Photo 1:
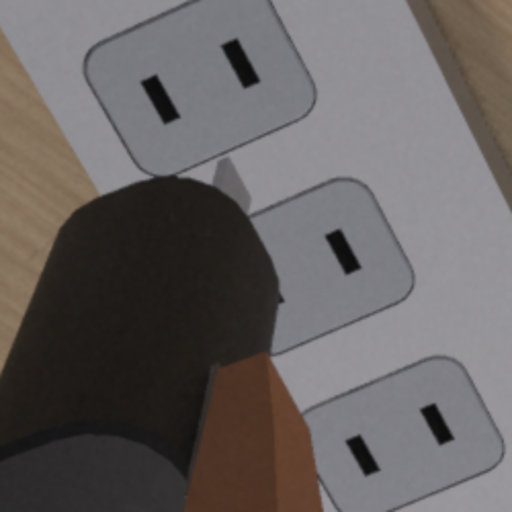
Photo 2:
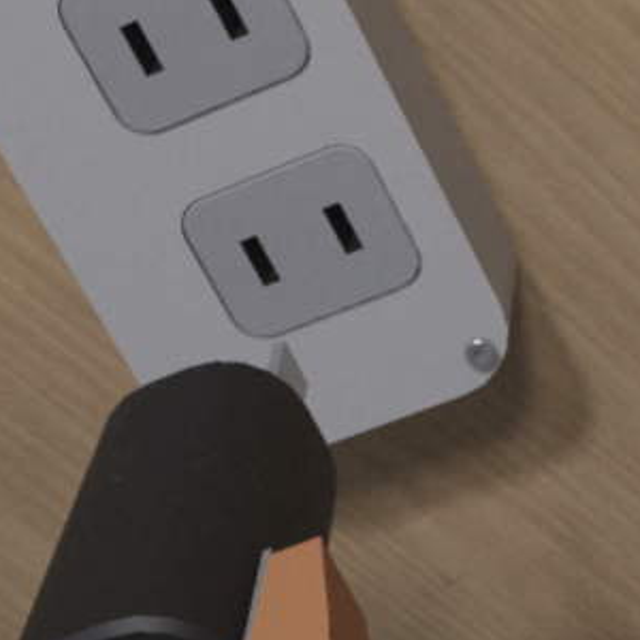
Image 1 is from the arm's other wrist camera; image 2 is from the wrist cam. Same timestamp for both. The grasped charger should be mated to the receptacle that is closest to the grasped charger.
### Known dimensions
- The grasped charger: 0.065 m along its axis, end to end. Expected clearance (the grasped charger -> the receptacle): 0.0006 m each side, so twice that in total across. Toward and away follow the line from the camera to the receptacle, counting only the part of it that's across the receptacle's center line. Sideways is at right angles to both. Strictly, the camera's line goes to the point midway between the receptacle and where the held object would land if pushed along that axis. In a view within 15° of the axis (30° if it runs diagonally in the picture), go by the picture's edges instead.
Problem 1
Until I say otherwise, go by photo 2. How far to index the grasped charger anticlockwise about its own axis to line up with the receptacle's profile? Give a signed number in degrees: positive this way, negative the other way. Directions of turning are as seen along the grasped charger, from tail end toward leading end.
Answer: 1
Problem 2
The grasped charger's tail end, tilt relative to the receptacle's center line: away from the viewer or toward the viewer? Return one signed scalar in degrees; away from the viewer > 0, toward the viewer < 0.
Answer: -3
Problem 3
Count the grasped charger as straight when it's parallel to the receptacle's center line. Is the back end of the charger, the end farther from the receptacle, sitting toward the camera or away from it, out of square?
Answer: Toward the camera
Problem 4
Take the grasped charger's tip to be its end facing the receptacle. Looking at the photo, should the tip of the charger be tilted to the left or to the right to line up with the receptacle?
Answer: To the right.
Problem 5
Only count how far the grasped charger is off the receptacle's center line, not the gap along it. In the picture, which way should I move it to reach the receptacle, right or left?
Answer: right
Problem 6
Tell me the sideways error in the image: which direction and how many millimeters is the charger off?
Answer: Left, 0.9 mm
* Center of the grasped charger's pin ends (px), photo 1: (188,196)
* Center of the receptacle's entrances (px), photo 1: (200,81)
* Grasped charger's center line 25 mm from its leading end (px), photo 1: (158,305)
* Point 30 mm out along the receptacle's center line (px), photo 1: (184,174)
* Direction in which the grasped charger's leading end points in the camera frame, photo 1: [0.01, -0.39, 0.92]
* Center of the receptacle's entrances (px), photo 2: (301,244)
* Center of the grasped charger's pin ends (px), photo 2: (242,381)
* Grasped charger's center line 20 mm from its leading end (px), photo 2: (218,470)
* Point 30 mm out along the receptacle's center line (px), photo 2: (261,354)
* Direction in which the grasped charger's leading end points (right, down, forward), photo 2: [0.01, -0.39, 0.92]
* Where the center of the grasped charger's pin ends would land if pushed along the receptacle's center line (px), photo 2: (293,245)
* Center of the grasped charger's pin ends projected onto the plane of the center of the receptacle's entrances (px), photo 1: (207,80)
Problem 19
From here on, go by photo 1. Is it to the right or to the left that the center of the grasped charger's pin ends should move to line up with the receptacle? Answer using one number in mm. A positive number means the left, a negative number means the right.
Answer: 1.0
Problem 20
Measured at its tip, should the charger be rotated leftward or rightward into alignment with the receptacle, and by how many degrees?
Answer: Leftward, 3°
